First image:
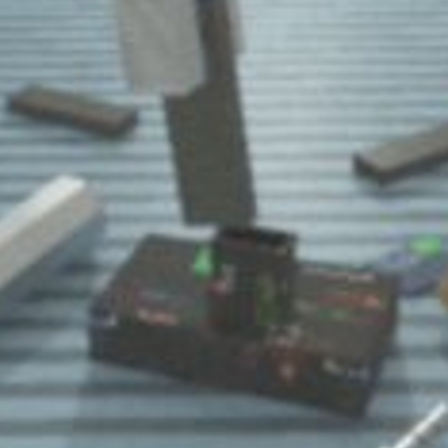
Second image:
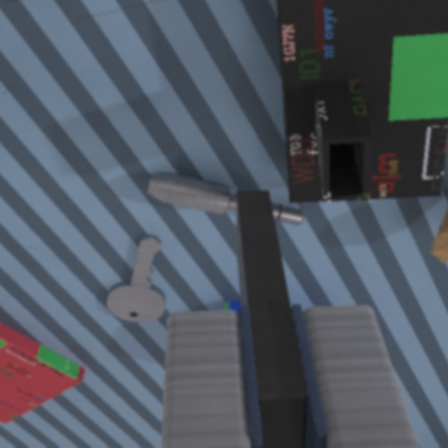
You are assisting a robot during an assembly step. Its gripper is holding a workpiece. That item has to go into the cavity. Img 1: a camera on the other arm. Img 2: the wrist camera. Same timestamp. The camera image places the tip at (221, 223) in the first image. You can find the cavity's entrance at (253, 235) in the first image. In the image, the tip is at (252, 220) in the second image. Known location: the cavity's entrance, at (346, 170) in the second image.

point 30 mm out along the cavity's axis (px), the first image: (255, 142)
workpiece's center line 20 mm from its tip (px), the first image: (209, 152)
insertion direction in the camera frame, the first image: [0.01, 0.88, 0.48]
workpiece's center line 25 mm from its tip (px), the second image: (261, 289)
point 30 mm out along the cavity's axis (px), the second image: (361, 258)
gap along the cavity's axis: 17.8 mm
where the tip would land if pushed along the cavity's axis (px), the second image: (252, 171)
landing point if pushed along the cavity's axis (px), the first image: (221, 279)
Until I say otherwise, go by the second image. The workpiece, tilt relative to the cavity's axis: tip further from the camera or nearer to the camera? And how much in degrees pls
11° further
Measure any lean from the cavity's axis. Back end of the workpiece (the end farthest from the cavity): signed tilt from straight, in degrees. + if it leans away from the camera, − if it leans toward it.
-11°
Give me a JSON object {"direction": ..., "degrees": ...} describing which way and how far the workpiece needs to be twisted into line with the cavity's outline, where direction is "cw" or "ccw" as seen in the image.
{"direction": "ccw", "degrees": 5}
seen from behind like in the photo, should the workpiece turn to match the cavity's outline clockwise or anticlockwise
anticlockwise
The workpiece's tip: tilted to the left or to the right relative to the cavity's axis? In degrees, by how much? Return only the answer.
6° left
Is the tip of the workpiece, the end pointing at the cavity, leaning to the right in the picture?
No
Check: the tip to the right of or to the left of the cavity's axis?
left
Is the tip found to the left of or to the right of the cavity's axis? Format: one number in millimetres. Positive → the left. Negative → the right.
25.3
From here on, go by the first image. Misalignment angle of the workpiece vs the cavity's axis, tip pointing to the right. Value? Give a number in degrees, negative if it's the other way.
9
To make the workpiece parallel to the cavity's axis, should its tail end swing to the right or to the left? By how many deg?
9° right
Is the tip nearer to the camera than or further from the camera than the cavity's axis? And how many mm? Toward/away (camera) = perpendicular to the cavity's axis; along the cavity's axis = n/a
23.8 mm nearer
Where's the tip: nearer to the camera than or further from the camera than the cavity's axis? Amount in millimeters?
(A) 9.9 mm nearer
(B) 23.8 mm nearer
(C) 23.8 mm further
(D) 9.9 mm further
B
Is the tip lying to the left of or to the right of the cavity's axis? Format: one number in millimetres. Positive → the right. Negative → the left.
-9.0
